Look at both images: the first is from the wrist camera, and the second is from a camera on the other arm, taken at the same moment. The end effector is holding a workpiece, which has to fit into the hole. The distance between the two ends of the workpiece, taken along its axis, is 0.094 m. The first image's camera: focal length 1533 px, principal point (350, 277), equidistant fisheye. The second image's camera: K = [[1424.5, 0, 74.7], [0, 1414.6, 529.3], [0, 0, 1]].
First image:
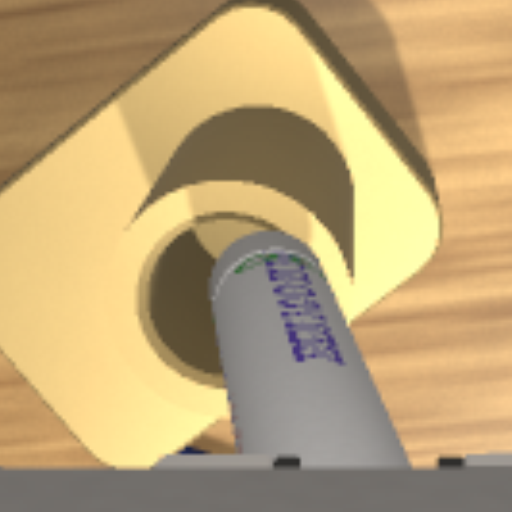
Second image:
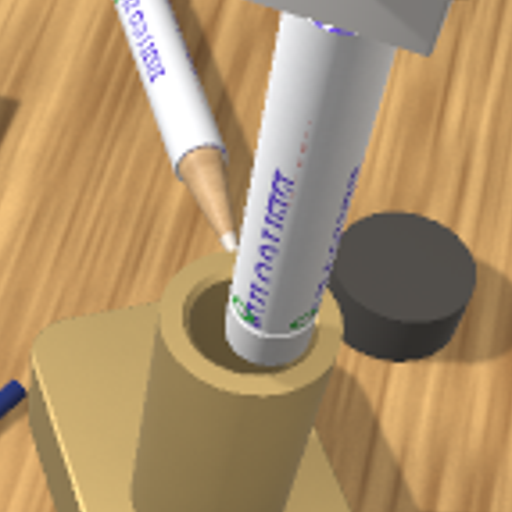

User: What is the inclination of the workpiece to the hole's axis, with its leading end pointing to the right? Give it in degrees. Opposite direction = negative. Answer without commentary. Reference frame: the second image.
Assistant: 1
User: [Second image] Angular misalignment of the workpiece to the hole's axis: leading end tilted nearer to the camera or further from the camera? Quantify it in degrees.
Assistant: further, 8°
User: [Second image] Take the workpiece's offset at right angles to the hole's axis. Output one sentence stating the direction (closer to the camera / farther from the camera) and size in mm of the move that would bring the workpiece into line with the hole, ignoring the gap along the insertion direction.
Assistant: Move it 5 mm farther from the camera.
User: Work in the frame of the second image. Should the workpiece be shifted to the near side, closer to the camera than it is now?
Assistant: No
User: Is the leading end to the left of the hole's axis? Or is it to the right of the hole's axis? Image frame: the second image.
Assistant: right
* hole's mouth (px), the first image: (227, 302)
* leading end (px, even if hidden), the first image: (266, 284)
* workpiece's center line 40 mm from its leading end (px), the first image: (309, 423)
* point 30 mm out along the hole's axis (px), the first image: (199, 400)
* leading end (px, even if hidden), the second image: (267, 331)
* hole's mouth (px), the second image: (250, 320)
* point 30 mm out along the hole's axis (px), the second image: (288, 170)
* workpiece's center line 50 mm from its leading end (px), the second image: (324, 92)
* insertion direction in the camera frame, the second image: [-0.05, 0.50, 0.86]
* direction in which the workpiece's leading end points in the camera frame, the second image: [0.00, 0.38, 0.92]
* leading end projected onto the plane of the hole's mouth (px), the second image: (262, 350)
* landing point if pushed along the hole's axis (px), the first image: (269, 273)
